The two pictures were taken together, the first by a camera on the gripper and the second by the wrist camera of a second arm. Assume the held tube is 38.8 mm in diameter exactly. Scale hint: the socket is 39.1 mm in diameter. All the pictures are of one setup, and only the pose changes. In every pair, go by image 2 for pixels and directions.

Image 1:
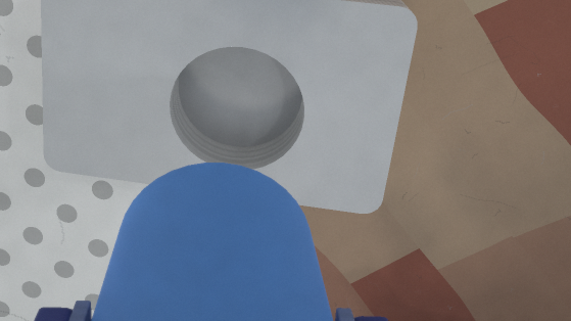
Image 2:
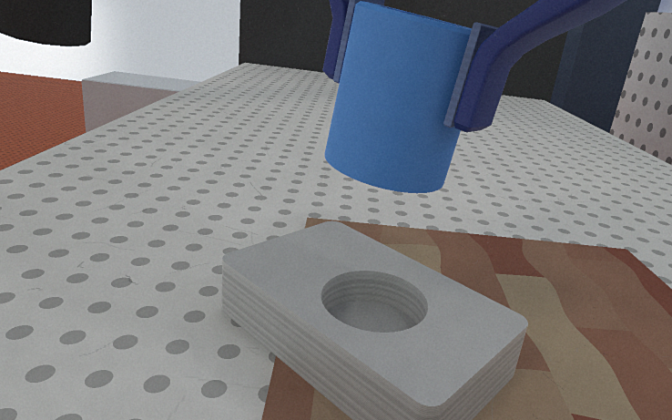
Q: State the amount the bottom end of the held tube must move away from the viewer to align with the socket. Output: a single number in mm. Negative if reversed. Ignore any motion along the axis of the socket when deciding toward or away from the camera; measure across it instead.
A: 4.9
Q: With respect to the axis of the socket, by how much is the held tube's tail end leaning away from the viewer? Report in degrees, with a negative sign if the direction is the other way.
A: -1
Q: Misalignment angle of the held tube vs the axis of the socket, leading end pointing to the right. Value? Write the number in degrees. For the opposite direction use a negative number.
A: -6
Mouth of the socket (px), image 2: (374, 298)
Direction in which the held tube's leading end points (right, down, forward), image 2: [-0.23, 0.90, 0.37]

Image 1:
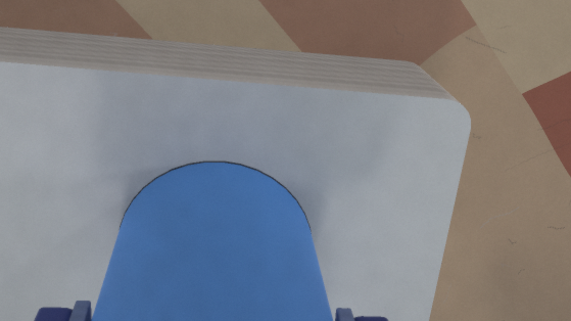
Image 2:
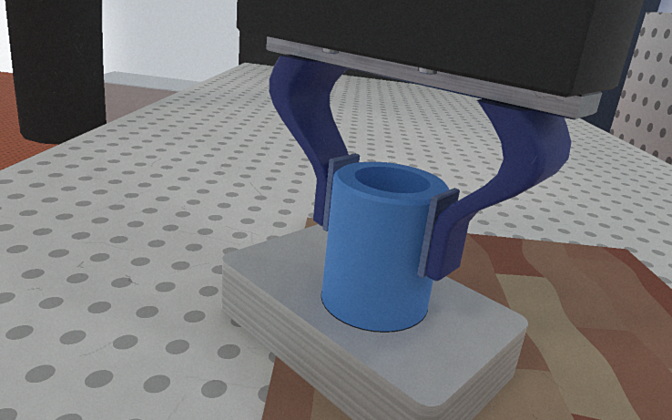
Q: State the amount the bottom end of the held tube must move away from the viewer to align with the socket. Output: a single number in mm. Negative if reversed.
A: 0.0
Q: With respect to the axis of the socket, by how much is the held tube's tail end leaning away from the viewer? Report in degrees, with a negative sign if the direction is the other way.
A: 0
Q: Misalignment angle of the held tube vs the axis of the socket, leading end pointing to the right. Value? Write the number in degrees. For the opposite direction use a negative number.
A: 0
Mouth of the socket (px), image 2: (374, 298)
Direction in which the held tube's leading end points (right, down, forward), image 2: [-0.12, 0.93, 0.35]

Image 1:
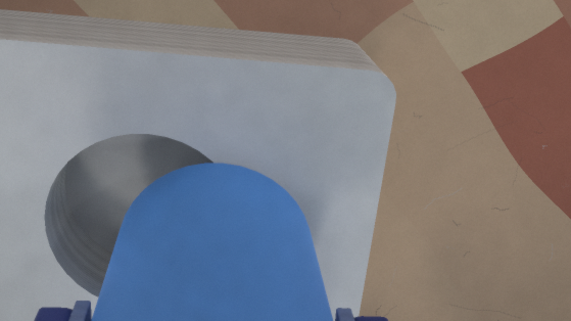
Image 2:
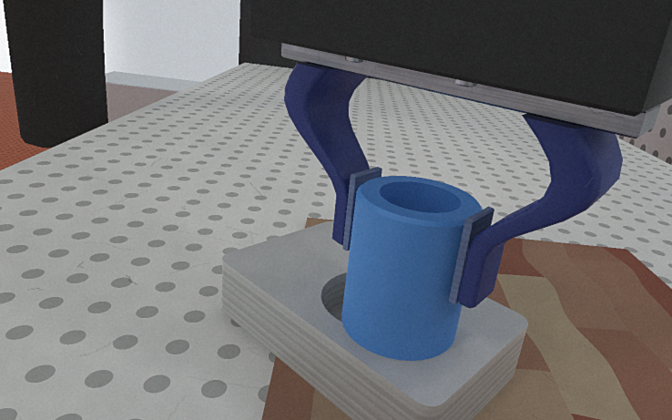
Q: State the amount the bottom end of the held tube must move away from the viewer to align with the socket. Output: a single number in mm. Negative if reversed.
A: 12.0
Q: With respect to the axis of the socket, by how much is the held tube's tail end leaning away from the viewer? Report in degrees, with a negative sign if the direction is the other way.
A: 0
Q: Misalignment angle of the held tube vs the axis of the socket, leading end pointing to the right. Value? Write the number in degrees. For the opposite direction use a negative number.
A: 0
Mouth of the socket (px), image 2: (374, 298)
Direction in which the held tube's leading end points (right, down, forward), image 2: [-0.12, 0.93, 0.35]

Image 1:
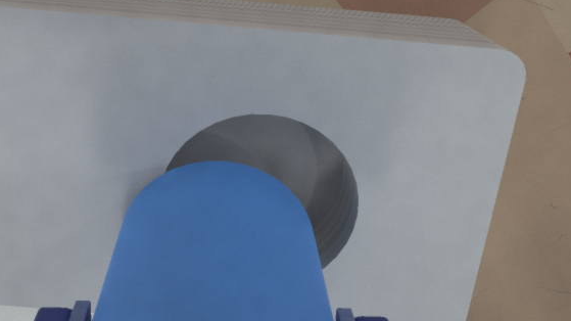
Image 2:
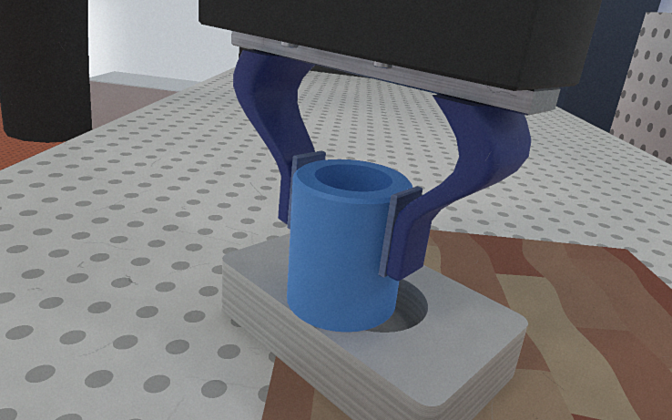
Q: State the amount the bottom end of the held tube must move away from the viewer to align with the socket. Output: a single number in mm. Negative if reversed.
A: 3.0
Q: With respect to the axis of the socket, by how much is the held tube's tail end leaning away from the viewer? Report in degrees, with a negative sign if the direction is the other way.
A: -1
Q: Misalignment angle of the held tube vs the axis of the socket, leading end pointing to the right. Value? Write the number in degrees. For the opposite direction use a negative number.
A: 1
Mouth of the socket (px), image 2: (374, 298)
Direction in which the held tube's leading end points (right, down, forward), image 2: [-0.11, 0.93, 0.36]

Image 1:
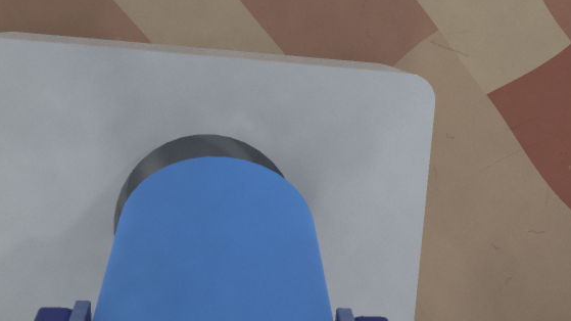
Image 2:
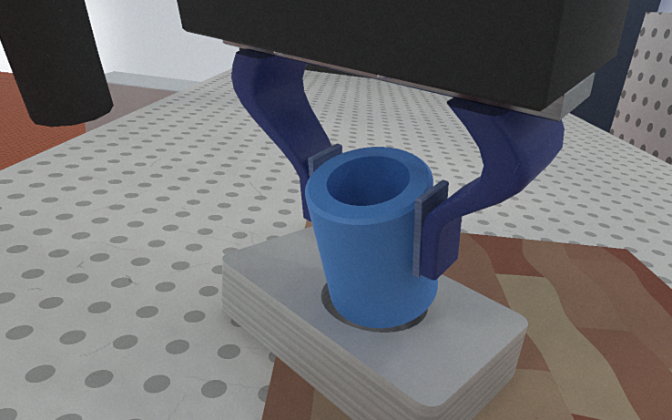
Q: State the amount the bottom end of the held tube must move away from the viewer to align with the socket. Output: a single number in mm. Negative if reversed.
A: 0.6
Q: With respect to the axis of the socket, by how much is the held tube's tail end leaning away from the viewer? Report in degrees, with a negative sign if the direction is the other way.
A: -18
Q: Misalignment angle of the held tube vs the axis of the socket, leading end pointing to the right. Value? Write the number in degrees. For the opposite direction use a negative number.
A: 12
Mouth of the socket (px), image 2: (374, 298)
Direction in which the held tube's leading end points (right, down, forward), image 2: [0.11, 0.79, 0.60]
